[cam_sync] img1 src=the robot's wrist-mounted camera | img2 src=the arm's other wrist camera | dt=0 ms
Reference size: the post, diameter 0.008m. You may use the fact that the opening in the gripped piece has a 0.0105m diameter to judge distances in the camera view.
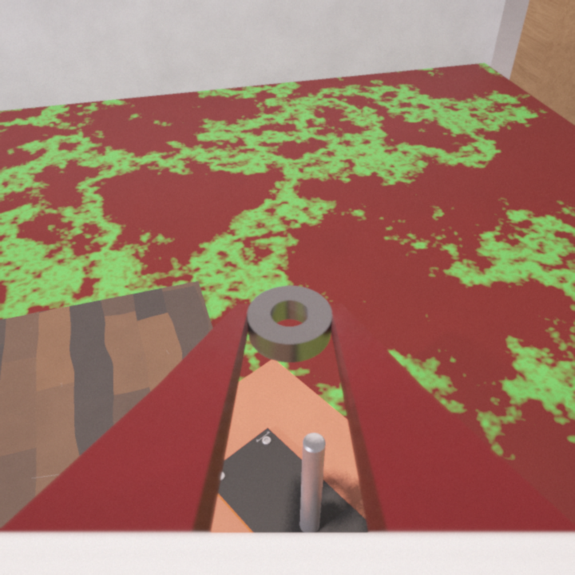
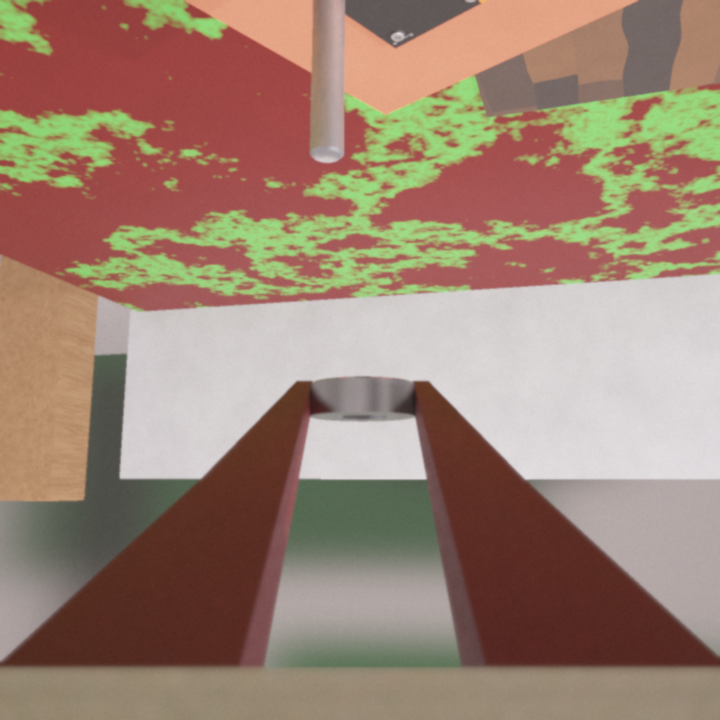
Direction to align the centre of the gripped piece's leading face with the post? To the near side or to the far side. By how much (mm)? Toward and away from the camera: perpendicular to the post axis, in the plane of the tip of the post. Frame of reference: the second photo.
1.5 mm to the far side
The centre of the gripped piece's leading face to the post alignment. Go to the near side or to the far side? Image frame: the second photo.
Far side
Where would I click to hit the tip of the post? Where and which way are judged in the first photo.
(314,441)
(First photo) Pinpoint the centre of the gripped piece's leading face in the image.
(289,332)
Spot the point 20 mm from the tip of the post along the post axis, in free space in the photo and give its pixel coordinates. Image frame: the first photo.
(316,405)
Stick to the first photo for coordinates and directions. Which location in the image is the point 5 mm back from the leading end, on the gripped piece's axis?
(289,319)
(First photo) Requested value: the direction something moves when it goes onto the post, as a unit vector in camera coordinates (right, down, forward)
[0.00, 0.76, 0.65]
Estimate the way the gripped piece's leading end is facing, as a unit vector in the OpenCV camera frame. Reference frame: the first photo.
[0.00, 0.76, 0.65]
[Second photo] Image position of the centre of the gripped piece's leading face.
(362,383)
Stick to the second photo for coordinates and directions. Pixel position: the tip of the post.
(326,156)
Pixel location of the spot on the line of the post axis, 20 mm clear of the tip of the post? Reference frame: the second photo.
(325,236)
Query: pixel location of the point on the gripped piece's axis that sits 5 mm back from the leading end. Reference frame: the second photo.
(362,406)
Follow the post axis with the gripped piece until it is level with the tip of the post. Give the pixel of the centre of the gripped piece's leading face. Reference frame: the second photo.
(363,154)
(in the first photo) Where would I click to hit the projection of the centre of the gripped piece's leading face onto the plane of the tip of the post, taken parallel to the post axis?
(289,444)
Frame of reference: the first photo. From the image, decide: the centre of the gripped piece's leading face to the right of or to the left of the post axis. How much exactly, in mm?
8.6 mm left
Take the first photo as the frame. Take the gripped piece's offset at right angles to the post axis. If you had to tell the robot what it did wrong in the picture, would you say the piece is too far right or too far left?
I'd say it's too far left.
